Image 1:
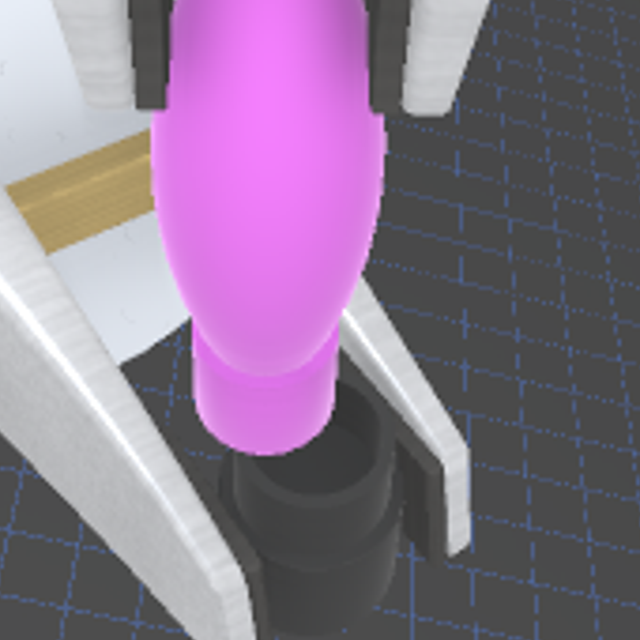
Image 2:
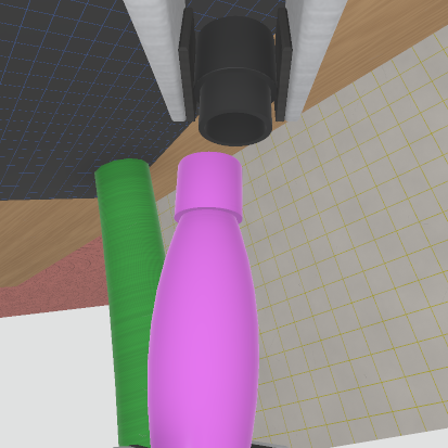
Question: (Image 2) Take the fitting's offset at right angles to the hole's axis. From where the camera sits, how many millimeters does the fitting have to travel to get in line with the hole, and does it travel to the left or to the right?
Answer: 5.1 mm, to the right
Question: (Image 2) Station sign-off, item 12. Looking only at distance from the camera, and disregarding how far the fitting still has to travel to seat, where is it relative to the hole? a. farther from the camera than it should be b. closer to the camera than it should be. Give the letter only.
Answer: b
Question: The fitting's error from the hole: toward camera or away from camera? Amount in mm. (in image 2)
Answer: Toward camera, 0.8 mm.
